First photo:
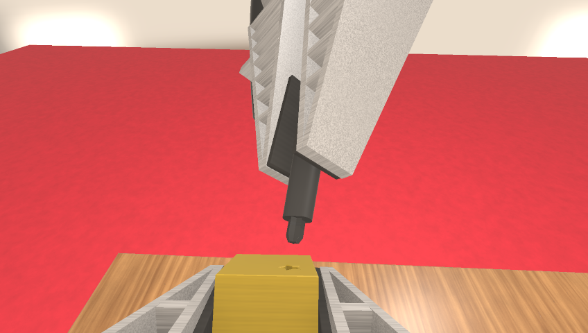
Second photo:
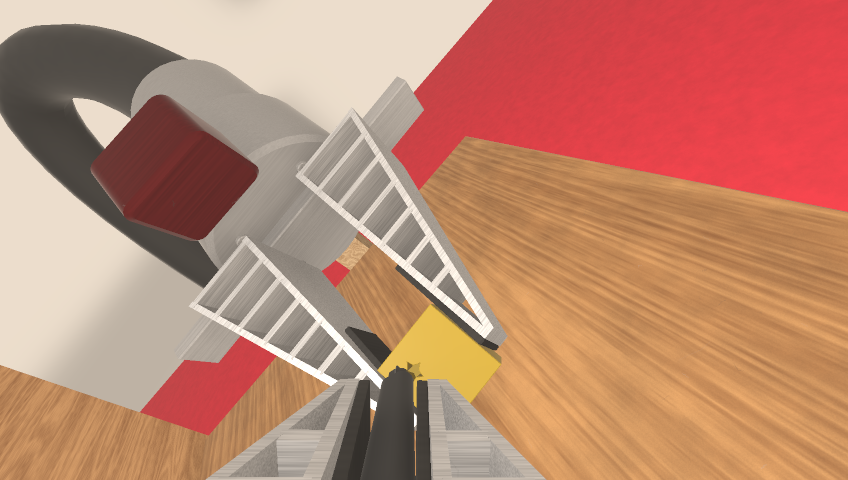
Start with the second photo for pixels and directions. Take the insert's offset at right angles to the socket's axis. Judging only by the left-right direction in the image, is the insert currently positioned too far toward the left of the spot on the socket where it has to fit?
Yes
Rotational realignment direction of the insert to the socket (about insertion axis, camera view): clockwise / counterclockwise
counterclockwise
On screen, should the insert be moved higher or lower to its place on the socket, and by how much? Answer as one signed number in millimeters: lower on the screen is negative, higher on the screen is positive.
-1.1 mm
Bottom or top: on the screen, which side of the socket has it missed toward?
top
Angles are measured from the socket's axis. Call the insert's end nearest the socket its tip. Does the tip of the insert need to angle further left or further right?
Further right
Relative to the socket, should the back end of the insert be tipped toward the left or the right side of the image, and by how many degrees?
Toward the left side, 11 degrees
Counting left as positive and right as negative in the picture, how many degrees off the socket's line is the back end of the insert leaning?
-11°
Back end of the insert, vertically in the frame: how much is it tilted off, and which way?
21°, down
